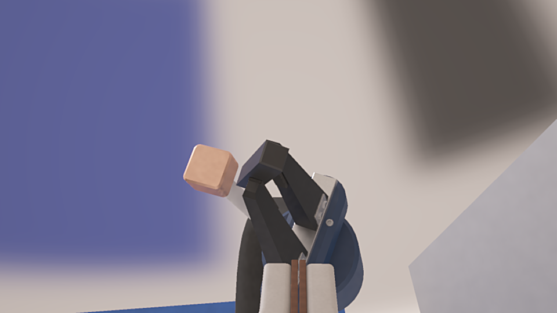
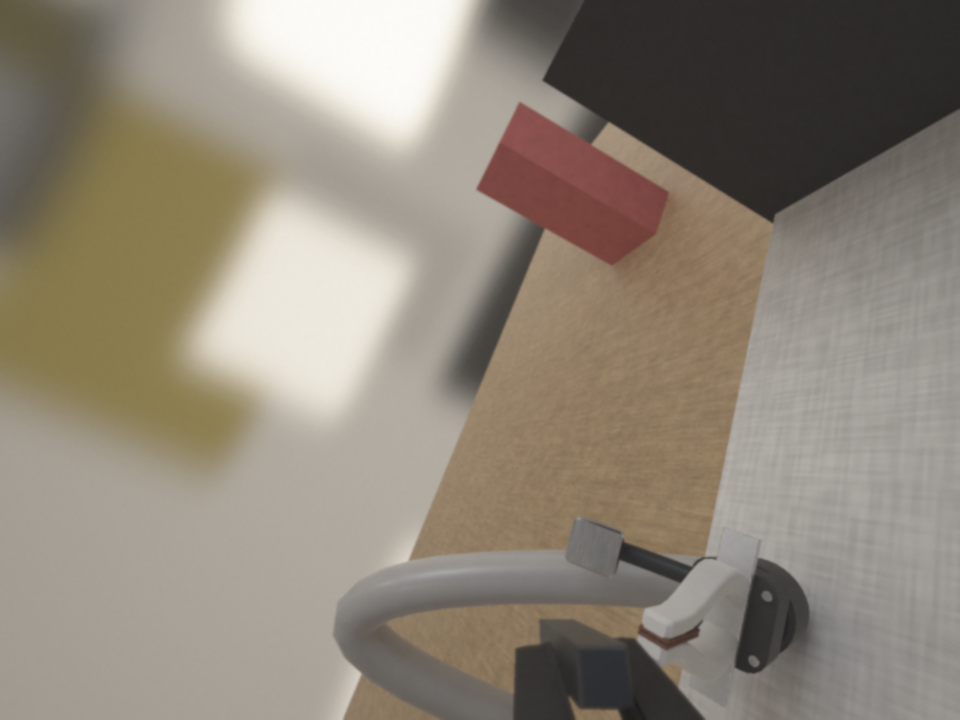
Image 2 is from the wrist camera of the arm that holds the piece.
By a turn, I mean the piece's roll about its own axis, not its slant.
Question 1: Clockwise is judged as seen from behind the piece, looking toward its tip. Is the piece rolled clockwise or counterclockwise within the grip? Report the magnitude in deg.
clockwise, 5 deg
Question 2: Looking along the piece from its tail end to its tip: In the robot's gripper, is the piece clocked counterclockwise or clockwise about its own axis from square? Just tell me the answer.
clockwise
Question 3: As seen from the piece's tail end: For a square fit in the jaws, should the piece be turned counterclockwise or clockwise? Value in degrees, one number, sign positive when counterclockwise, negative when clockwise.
5
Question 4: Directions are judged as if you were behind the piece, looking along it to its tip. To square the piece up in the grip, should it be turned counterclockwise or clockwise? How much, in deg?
counterclockwise, 5 deg
